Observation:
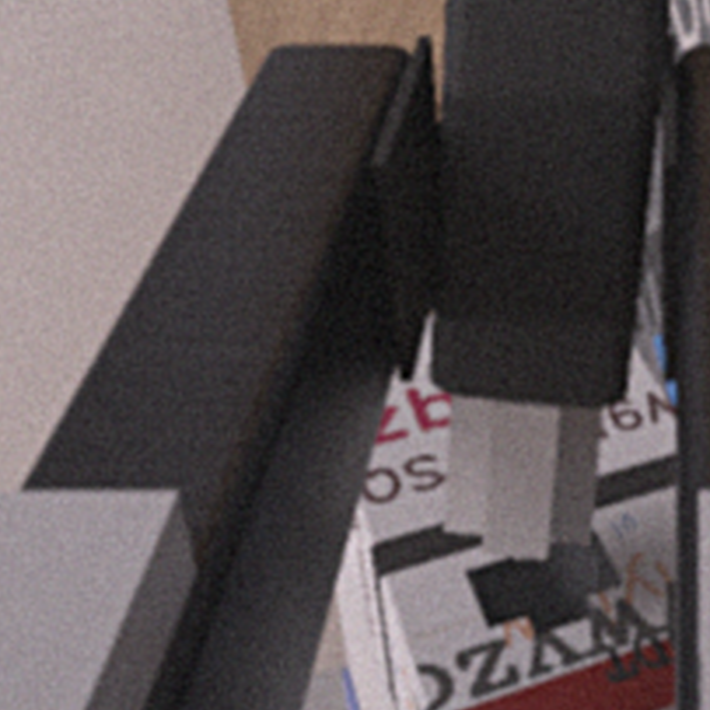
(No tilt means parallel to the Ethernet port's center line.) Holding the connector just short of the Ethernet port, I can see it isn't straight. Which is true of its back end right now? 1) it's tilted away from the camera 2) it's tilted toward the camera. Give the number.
1

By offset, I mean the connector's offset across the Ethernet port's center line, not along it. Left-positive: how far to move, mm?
-1.5 mm

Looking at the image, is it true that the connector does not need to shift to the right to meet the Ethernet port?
No

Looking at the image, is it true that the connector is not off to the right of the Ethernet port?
Yes

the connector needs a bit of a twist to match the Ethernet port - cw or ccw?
ccw

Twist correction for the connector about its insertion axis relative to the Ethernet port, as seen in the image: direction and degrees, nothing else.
counterclockwise 24°

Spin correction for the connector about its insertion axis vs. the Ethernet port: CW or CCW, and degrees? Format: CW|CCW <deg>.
CCW 24

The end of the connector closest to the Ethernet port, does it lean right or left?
It leans left.

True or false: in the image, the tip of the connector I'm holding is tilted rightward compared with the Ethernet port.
False

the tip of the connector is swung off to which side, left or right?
left
